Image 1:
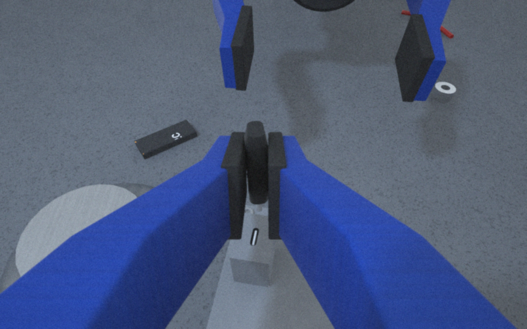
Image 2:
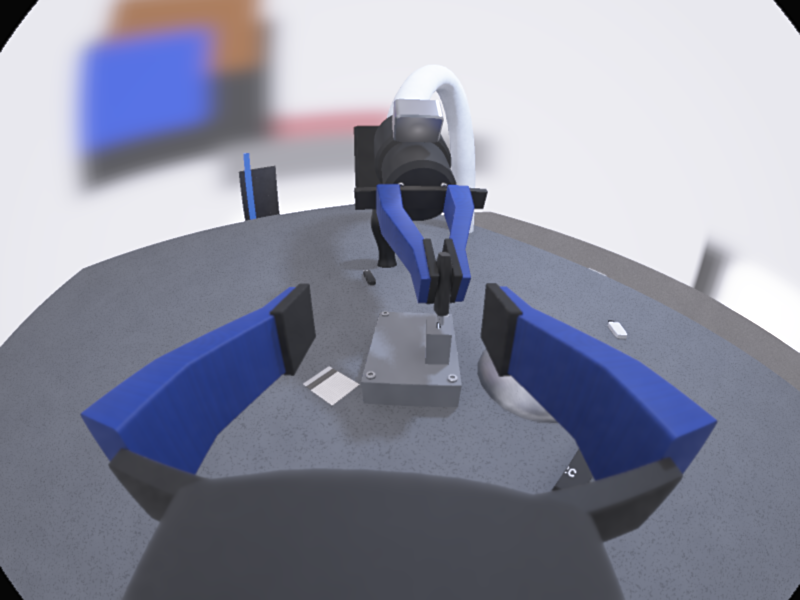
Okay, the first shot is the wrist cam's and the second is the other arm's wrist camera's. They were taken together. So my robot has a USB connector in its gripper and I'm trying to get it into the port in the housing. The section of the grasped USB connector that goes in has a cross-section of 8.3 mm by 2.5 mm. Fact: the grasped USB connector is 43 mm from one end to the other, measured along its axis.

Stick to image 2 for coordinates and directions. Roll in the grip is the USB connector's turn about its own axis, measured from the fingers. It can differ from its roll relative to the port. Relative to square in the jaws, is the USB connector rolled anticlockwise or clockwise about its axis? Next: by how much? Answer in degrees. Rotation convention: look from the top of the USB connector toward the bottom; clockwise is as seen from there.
anticlockwise, 8°
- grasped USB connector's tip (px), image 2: (440,322)
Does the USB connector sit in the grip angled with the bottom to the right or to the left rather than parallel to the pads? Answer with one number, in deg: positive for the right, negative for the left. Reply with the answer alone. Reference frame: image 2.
0
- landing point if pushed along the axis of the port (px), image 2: (439,334)
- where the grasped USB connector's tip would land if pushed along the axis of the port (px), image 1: (258,215)
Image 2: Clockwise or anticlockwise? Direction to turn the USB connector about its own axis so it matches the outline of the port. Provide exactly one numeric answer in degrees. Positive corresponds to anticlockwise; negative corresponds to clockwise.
-17
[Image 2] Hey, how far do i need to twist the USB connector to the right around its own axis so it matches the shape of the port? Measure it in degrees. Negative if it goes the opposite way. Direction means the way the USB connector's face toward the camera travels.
-17
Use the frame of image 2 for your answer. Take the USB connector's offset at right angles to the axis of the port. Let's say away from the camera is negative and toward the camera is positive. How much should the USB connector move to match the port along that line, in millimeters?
-10.7 mm
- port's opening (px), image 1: (254,236)
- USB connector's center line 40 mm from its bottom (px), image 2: (444,259)
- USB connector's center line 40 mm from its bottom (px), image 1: (255,136)
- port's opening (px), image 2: (438,325)
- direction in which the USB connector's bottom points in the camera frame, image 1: [0.00, 0.66, 0.75]
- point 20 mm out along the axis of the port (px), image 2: (440,297)
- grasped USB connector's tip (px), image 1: (258,203)
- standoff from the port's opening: 8.8 mm
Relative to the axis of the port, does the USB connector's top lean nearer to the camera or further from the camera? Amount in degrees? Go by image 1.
nearer, 1°
